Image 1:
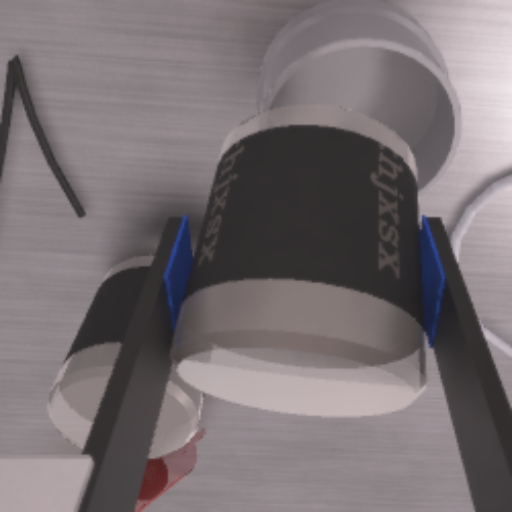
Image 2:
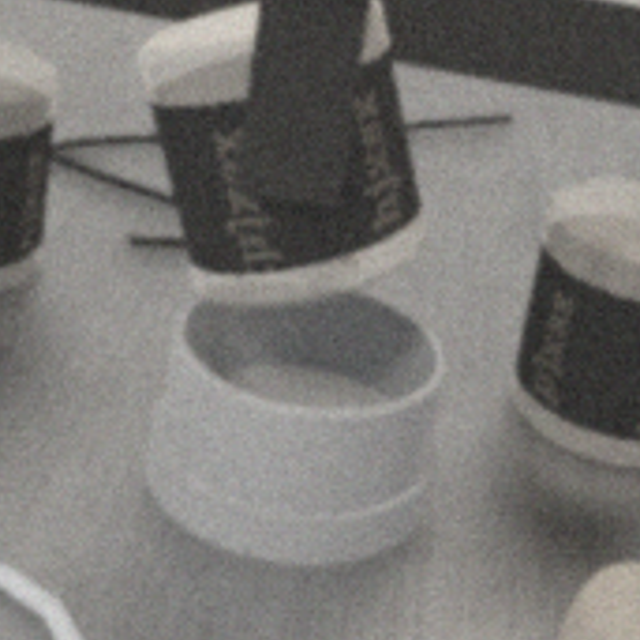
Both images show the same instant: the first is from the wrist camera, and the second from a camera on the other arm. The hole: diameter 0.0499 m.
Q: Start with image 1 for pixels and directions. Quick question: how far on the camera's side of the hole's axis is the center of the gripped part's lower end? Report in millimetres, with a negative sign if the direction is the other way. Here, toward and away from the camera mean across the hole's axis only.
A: 0
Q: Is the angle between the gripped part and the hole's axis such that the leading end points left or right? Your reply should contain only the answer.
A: Right
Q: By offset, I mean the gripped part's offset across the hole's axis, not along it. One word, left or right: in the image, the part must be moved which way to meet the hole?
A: right
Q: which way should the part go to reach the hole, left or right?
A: right
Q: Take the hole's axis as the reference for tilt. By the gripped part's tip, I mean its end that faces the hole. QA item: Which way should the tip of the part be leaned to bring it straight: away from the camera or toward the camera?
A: The tip should be leaned 20.3° away from the camera.
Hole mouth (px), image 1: (359, 136)
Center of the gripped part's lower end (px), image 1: (317, 164)
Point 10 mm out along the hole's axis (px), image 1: (363, 156)
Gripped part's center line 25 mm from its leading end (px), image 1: (308, 257)
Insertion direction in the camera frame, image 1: [0.00, -0.48, 0.88]
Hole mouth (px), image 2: (312, 340)
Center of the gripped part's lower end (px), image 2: (314, 265)
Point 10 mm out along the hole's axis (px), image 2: (319, 295)
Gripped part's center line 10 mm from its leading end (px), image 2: (303, 218)
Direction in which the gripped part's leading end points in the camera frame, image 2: [0.19, 0.95, 0.25]
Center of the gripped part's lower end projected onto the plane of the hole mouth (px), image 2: (306, 313)
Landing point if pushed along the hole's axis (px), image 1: (317, 142)
